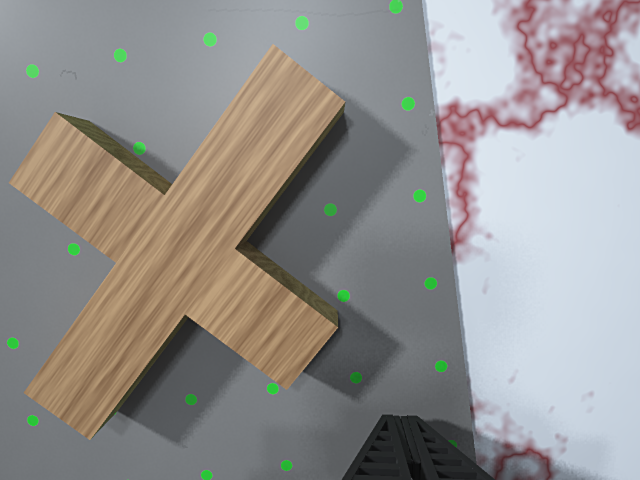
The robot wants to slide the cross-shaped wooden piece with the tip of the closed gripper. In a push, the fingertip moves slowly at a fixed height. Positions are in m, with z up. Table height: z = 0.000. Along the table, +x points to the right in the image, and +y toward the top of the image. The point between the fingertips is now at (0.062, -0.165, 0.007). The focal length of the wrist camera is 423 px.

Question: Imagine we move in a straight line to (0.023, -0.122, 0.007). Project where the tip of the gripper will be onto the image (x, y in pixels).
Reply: (265, 274)

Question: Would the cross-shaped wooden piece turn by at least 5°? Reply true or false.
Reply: true
